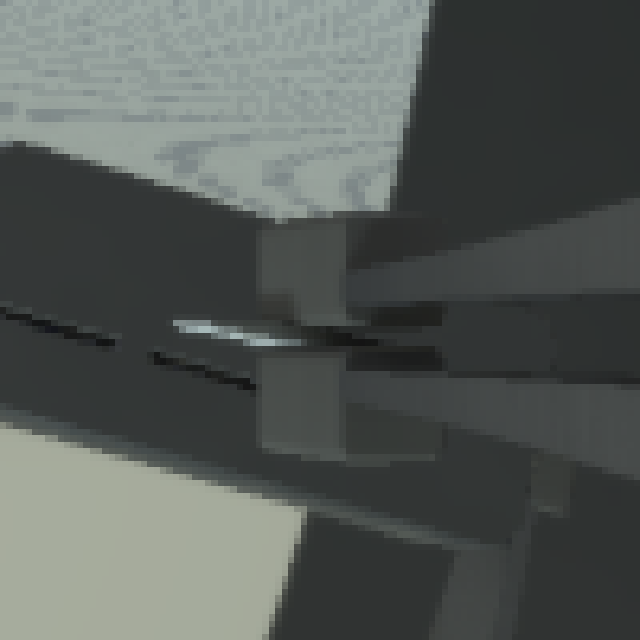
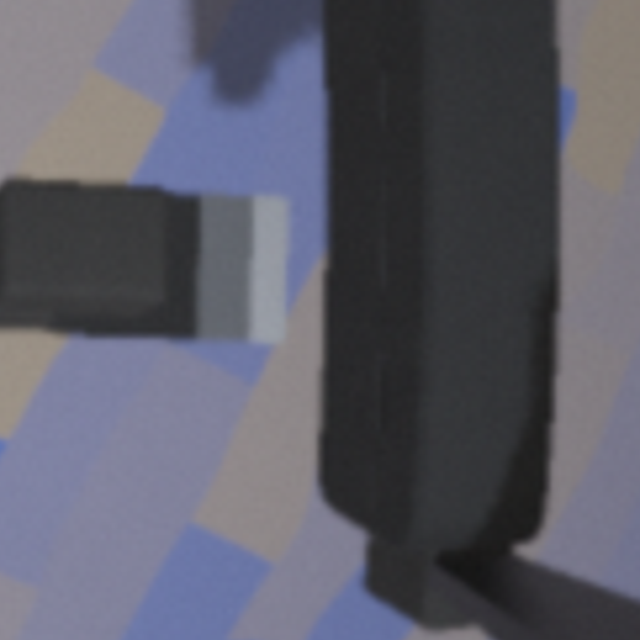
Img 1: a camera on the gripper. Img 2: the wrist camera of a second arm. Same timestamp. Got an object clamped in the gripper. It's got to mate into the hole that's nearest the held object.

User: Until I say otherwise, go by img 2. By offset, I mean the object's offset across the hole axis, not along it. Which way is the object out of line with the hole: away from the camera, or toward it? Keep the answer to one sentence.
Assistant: It is out of line away from the camera.

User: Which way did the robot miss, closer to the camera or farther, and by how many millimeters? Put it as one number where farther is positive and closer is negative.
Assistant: +3.2 mm

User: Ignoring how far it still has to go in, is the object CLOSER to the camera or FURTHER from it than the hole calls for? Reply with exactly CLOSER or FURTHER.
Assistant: FURTHER

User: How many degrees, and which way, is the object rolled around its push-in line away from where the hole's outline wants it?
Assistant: 5° counterclockwise.

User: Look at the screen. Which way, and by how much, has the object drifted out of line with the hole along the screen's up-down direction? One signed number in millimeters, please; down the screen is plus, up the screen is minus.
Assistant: +2.6 mm

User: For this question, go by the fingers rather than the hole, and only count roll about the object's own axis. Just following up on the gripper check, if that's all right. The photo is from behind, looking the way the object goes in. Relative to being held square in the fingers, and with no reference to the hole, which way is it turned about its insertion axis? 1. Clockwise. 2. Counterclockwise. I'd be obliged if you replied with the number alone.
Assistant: 1
